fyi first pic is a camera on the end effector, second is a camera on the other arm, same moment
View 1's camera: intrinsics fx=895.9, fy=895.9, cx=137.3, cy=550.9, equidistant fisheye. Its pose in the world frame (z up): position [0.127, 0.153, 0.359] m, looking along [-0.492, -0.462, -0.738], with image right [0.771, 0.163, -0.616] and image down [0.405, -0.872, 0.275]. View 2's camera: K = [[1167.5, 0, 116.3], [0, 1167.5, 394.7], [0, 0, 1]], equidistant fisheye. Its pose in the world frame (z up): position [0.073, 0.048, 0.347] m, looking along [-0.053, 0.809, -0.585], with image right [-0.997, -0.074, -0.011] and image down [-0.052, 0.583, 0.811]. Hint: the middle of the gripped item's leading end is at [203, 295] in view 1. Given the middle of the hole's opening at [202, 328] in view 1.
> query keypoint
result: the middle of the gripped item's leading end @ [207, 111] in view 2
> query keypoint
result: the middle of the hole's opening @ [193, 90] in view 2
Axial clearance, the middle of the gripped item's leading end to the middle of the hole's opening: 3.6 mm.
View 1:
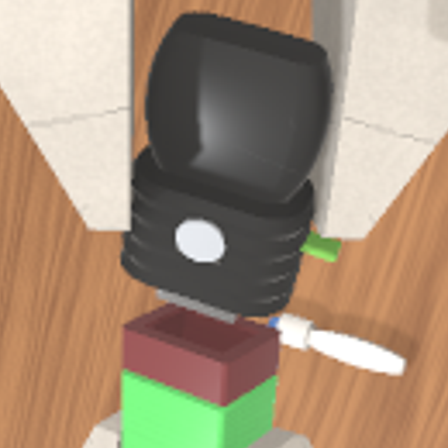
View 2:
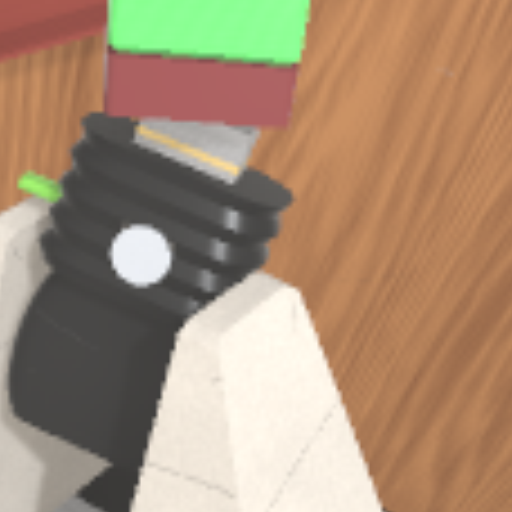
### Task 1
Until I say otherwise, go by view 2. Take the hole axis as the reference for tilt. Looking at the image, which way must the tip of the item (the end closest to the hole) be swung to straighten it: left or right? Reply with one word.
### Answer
left
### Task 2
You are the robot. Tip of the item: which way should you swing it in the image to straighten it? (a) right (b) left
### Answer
b
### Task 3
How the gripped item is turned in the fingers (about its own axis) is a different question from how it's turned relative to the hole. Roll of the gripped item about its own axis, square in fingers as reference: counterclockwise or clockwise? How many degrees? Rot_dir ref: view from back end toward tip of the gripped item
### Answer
21 degrees clockwise
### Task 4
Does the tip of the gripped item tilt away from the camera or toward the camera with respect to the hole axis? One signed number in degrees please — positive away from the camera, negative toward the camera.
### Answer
15
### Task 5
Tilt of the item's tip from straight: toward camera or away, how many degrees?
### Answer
Away, 15°
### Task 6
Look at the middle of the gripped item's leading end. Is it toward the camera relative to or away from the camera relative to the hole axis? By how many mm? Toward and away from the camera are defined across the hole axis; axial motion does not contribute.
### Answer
3.1 mm away
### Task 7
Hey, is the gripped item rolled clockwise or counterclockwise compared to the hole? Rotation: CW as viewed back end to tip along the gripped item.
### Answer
counterclockwise
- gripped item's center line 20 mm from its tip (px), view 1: [223, 183]
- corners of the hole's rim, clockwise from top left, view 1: [148, 325], [184, 307], [256, 331], [221, 351]
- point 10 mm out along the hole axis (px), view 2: [183, 174]
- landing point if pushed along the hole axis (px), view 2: [211, 81]
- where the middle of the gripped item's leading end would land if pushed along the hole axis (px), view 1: [202, 318]
